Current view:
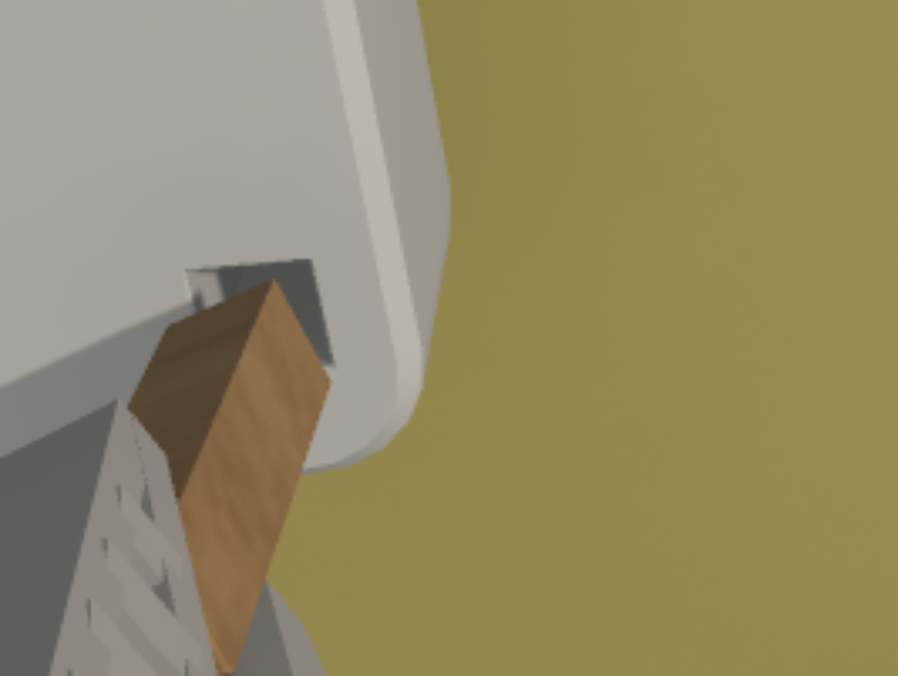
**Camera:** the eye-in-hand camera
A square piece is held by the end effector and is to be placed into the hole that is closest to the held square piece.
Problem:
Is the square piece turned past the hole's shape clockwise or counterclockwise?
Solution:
counterclockwise
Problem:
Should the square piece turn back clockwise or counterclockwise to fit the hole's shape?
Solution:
clockwise
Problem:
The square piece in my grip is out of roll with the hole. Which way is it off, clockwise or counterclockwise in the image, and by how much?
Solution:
Counterclockwise, by 19°.
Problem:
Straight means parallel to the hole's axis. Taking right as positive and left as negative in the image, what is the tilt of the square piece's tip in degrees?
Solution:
3°
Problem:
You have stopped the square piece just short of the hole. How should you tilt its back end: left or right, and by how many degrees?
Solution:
Right, 3°
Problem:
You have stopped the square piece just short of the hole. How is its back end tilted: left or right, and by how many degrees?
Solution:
Left, 3°
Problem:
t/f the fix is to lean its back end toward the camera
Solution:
false
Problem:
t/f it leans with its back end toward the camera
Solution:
true
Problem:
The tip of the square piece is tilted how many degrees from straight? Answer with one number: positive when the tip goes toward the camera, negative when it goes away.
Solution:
-10°
